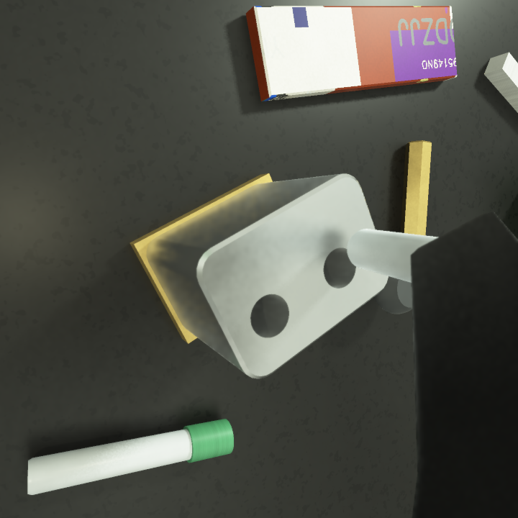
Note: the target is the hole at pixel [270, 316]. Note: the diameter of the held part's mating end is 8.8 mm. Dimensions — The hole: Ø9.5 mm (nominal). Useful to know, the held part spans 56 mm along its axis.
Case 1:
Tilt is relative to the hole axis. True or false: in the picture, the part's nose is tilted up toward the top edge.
True

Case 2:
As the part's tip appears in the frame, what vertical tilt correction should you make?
Tip tilted down

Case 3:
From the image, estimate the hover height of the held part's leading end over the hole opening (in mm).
5.1

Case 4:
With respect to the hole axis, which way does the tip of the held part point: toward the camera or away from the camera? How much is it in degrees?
10° away

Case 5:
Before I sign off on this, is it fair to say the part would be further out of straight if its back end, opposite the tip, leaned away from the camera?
No

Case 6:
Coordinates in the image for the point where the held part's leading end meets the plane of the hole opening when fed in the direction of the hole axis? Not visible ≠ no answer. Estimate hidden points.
[347, 246]

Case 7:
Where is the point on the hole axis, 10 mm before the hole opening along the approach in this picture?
[295, 327]

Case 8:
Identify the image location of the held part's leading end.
[362, 248]

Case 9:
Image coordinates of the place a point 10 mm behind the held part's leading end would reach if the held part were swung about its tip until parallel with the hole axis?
[396, 252]

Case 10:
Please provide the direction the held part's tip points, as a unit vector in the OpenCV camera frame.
[-0.30, -0.13, 0.94]

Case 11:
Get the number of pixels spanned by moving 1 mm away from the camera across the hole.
4.0

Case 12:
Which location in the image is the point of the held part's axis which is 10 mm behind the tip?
[389, 253]

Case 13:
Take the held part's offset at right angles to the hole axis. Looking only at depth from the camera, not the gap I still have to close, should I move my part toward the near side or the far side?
Toward the near side.

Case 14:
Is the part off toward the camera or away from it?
away

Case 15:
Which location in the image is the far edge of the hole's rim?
[288, 319]

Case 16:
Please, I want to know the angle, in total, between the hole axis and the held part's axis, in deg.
11
